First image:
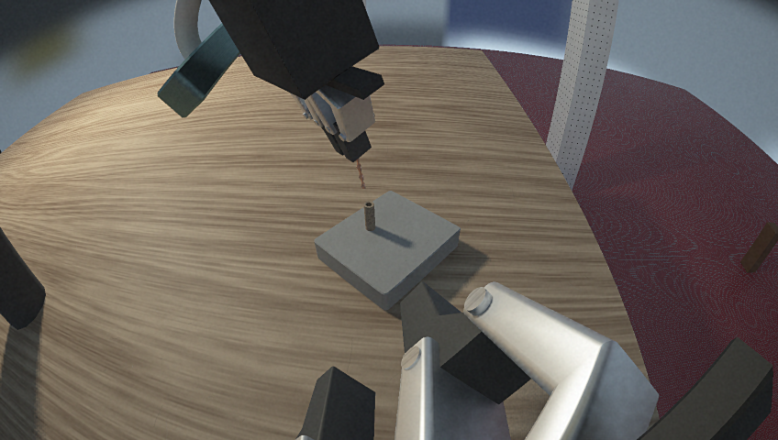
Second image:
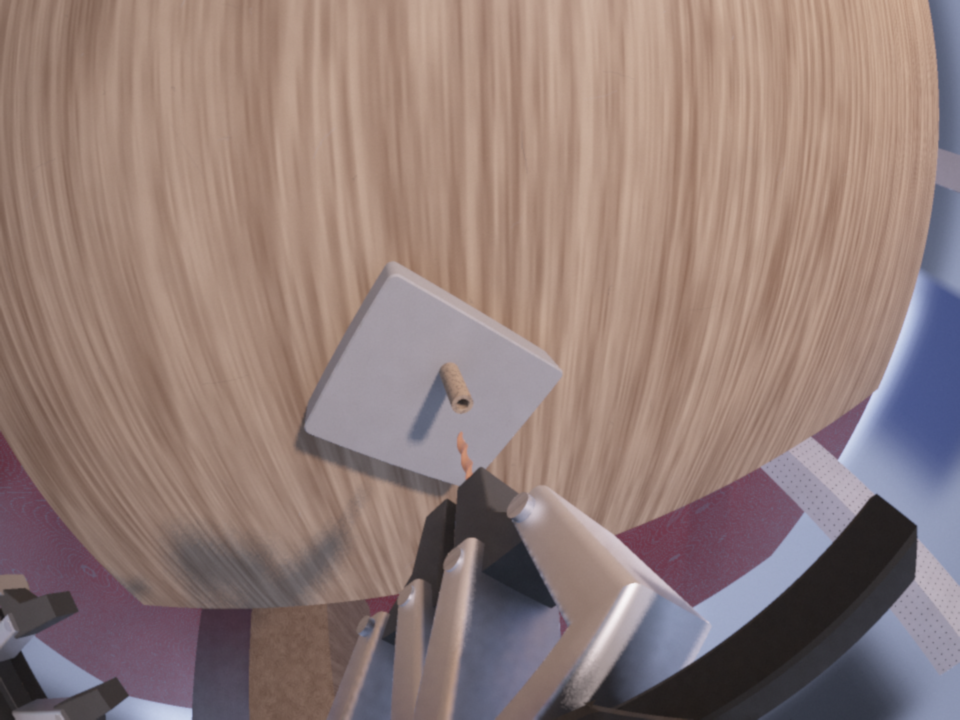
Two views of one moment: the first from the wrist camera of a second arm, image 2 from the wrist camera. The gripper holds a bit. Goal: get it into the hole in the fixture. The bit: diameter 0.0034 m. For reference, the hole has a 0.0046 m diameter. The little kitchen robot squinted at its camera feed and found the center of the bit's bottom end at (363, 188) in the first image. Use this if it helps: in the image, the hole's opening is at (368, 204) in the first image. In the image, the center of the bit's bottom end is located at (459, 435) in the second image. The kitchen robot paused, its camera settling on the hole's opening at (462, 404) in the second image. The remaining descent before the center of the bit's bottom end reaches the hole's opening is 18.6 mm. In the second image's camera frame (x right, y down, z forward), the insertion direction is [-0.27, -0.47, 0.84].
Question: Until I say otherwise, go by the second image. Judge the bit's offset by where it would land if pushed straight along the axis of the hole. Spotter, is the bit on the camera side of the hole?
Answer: Yes
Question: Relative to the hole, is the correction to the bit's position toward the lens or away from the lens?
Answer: Away from the lens
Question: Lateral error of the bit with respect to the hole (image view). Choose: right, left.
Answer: Left
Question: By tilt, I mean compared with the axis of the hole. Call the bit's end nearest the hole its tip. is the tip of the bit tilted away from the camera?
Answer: yes
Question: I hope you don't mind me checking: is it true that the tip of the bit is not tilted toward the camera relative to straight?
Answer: Yes
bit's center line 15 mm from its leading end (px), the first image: (359, 171)
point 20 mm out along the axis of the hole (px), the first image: (367, 182)
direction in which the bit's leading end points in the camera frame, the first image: [0.12, 0.70, 0.70]
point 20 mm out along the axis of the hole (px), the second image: (477, 440)
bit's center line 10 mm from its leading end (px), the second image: (464, 454)
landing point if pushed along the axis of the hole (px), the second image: (447, 402)
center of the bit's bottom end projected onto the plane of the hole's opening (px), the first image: (365, 208)
